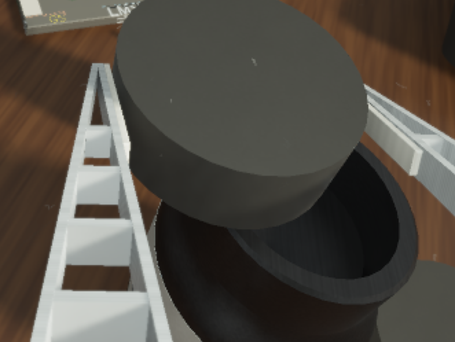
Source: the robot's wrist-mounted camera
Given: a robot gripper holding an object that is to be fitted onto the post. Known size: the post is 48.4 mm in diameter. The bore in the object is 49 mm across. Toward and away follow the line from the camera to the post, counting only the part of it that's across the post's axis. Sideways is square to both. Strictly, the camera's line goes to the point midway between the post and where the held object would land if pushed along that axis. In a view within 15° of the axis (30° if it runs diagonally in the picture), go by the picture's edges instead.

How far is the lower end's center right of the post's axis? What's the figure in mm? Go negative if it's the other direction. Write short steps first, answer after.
Lower end at (214, 119), post at (308, 188)
Gap along the axis ≈ 7.0 mm
Pushed straight on, it lands at (207, 135)
Its miss has a component of 113.8 px left
Scale that way ≈ 4.59 px/mm
Offset = 113.8 / 4.59 = 24.8 mm
Final answer: -24.8
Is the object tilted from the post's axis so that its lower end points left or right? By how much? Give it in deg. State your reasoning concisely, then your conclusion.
Lower end at (214, 119)
20 mm back along its center line: (235, 66)
If it were straight, that would be at (238, 66)
The difference has a component of 2.9 px left
At about 4.8 px/mm, that's 2.9 / 4.8 = 0.6 mm
Its tail end leans asin(0.6 / 20) = 2° that way, so its lower end points right
Final answer: Right, 2 degrees
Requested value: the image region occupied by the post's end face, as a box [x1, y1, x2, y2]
[211, 106, 415, 296]
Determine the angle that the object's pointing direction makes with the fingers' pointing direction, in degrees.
66 degrees
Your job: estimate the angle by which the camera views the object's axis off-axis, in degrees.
39 degrees
